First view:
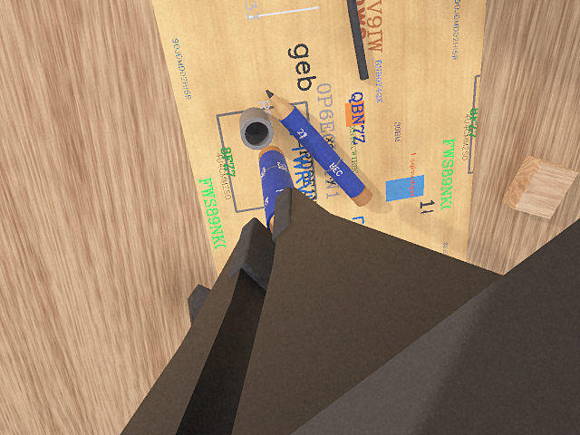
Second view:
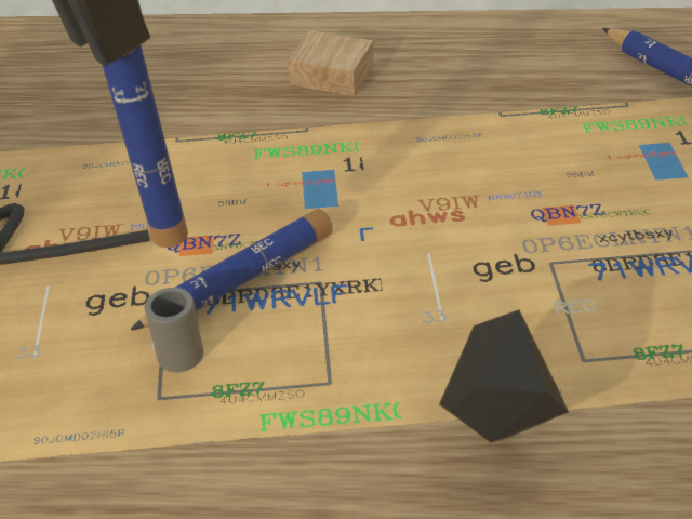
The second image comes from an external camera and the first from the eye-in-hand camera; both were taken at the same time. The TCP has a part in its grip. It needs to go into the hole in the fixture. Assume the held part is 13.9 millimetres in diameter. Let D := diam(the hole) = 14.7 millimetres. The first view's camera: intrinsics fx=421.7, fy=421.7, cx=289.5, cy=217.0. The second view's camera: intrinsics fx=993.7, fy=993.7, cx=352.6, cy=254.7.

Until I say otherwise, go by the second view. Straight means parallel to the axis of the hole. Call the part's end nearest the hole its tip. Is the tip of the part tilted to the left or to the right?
The tip is tilted to the right.
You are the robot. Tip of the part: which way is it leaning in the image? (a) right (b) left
a
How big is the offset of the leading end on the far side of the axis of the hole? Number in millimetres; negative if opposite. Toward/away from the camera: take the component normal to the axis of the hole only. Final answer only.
3.7
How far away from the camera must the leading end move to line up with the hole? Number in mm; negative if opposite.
-3.7
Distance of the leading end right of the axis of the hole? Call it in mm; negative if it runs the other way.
6.4
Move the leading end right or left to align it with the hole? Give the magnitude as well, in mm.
Left, 6.4 mm
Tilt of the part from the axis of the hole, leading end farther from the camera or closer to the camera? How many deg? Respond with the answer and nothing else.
Farther, 1 degree
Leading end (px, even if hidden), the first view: (271, 157)
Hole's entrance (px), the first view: (257, 134)
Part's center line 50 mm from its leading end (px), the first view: (278, 189)
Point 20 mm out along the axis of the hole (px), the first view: (259, 143)
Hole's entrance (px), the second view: (168, 304)
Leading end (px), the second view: (170, 237)
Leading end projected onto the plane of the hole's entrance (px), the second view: (182, 294)
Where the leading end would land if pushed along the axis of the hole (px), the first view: (266, 141)
